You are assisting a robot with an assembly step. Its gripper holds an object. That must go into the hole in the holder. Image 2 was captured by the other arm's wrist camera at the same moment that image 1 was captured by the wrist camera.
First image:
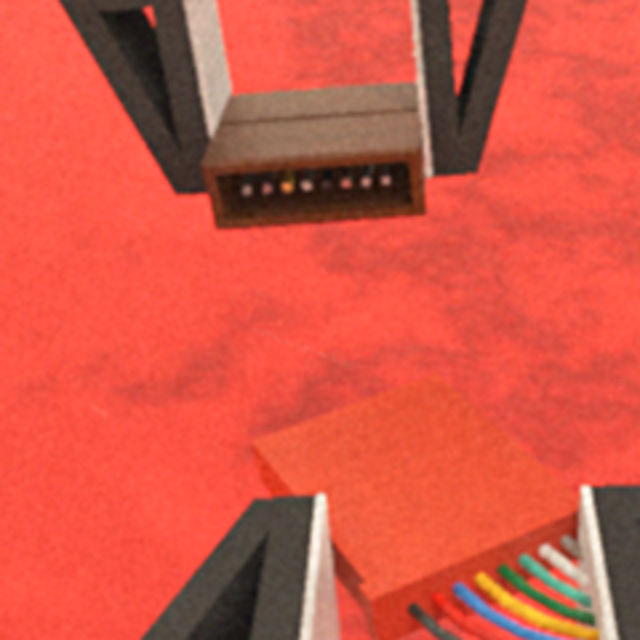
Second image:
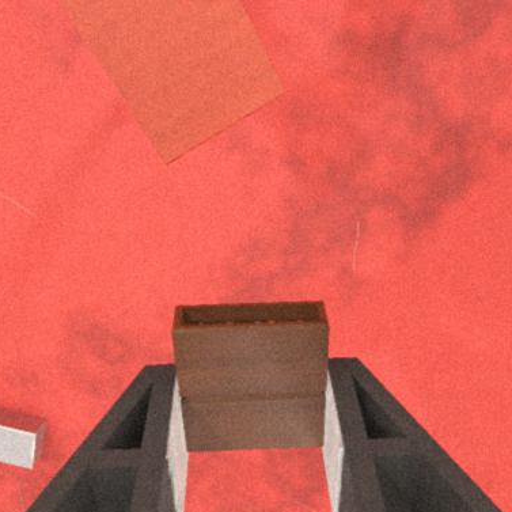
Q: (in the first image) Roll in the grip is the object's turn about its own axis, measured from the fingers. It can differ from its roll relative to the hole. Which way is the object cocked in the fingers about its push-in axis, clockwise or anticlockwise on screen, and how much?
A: anticlockwise, 4°
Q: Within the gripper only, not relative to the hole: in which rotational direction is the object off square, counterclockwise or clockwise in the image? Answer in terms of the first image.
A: Counterclockwise
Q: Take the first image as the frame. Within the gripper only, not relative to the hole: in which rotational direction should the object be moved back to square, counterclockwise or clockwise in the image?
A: Clockwise
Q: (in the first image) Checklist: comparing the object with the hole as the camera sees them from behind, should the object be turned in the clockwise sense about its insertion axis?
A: Yes
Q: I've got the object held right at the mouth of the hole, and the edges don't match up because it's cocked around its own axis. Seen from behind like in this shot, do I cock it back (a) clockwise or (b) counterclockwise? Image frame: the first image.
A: a
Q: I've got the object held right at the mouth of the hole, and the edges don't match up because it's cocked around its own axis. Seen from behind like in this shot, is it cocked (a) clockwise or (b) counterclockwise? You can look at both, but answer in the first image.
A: b
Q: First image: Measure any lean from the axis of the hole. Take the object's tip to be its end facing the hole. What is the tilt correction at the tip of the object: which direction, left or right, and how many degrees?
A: Right, 28°
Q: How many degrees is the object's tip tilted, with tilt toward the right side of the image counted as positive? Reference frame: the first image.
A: -28°
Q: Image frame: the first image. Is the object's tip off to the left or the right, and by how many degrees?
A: The left, 28°
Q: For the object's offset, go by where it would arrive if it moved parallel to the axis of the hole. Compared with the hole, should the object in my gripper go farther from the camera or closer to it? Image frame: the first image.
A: It should go closer to the camera.
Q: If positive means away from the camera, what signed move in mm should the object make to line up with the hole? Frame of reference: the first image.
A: -13.6 mm
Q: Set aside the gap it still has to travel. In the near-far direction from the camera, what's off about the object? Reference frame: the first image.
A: It's too far from the camera.
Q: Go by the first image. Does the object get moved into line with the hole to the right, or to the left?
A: left
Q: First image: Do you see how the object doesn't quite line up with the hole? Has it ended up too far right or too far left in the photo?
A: It's ended up too far right.
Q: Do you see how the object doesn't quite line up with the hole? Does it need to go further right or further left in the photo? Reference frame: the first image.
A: It needs to go further left.
